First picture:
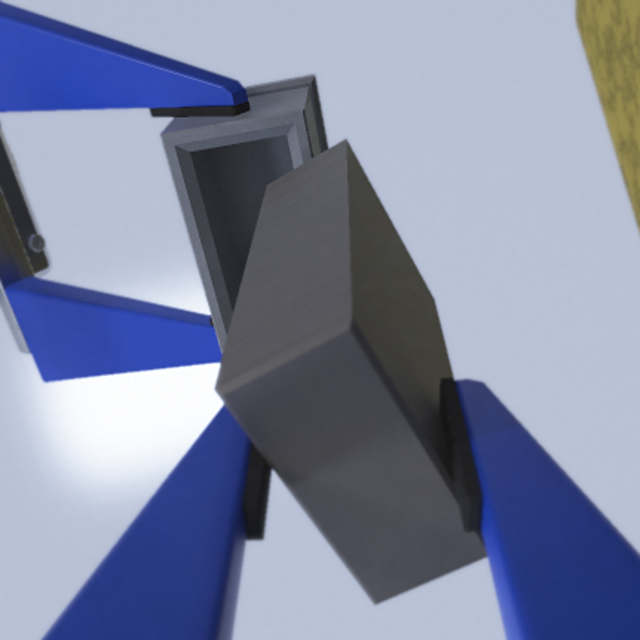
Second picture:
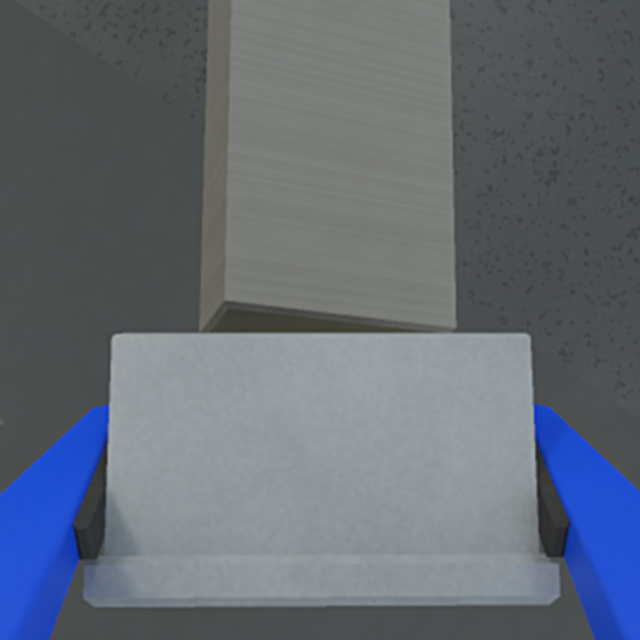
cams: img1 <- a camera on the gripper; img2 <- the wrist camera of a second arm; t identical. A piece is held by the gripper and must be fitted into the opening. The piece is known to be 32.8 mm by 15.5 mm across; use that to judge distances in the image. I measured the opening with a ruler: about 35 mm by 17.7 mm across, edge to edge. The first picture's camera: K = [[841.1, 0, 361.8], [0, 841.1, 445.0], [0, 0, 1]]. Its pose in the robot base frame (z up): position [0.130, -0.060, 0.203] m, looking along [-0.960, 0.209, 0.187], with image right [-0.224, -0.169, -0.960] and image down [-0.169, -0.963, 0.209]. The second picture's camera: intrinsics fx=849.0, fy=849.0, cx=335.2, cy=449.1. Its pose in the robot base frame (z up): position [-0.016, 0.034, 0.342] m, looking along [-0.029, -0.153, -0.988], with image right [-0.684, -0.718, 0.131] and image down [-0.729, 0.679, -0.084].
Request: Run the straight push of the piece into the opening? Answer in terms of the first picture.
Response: Not yet. Roll the piece 20° clockwise, as seen from its rear end. Shift the piece 17.1 mm left and 4.9 mm away from the camera. Then guide it straight in.
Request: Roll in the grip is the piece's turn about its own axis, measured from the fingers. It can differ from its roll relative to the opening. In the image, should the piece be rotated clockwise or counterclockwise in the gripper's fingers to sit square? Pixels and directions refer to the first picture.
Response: clockwise
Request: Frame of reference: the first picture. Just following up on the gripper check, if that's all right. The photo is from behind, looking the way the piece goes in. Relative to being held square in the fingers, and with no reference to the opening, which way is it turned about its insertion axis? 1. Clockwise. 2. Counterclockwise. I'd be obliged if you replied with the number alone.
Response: 2
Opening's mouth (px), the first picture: [259, 241]
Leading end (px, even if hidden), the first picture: [354, 243]
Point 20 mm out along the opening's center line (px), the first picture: [249, 279]
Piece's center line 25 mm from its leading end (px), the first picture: [356, 297]
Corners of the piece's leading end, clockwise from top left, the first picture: [273, 185], [344, 143], [429, 296], [362, 331]
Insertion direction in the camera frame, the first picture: [-0.02, -0.53, 0.85]
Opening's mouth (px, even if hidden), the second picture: [322, 364]
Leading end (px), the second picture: [326, 335]
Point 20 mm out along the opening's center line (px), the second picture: [321, 204]
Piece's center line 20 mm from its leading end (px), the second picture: [326, 201]
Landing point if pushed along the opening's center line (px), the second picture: [326, 396]
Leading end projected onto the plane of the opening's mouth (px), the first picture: [353, 228]
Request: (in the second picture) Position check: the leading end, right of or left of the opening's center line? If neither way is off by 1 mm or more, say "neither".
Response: neither
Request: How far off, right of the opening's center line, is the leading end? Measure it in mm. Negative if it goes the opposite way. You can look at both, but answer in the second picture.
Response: 0.5
